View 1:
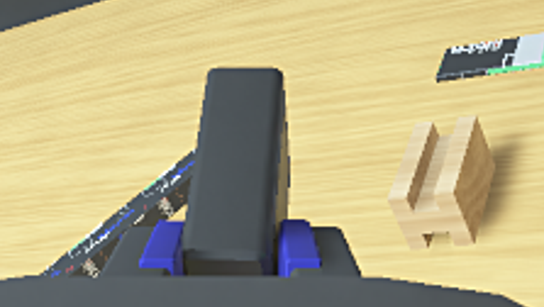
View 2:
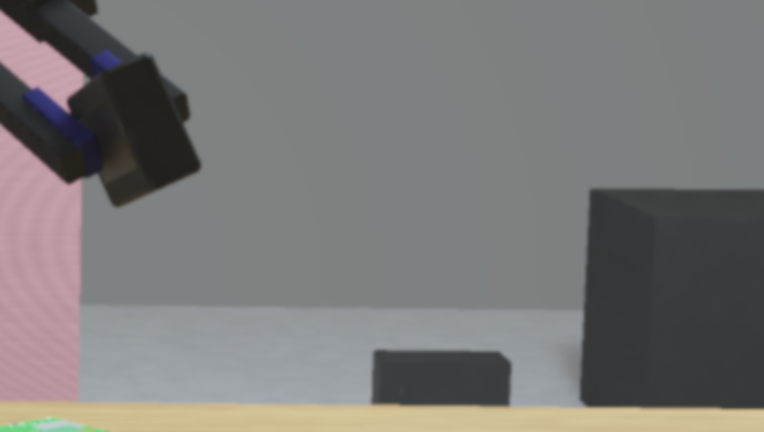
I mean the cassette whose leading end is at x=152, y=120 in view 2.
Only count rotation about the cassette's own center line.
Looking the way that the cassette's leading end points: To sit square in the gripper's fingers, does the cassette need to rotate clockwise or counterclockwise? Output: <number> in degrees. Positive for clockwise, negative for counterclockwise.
5
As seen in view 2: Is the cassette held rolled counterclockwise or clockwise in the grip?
clockwise
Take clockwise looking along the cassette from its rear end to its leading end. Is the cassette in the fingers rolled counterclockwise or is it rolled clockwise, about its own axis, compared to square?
counterclockwise
